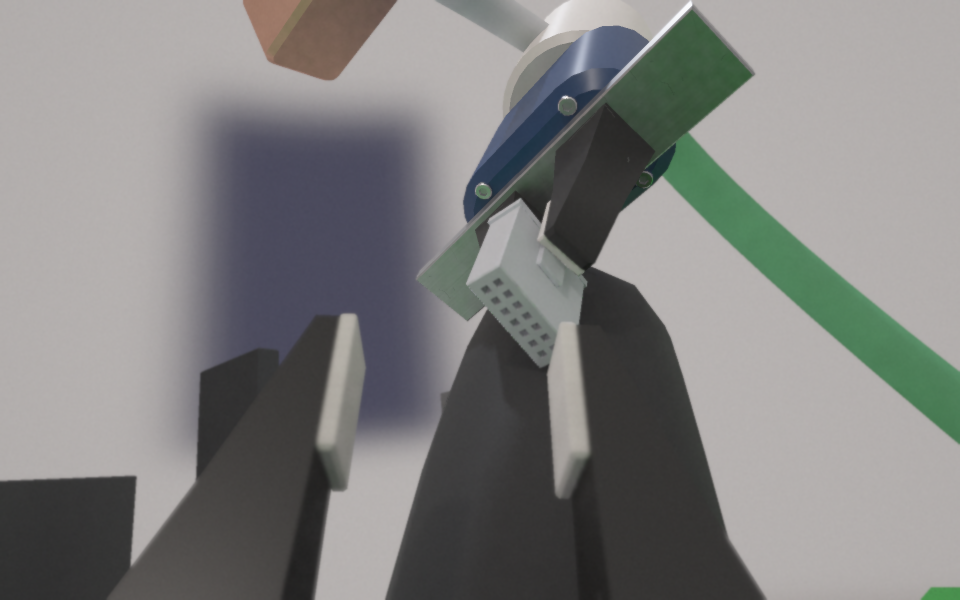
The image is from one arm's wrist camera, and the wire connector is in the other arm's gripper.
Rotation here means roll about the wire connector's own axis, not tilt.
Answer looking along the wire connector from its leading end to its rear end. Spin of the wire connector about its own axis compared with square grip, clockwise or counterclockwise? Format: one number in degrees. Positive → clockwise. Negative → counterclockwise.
10.2
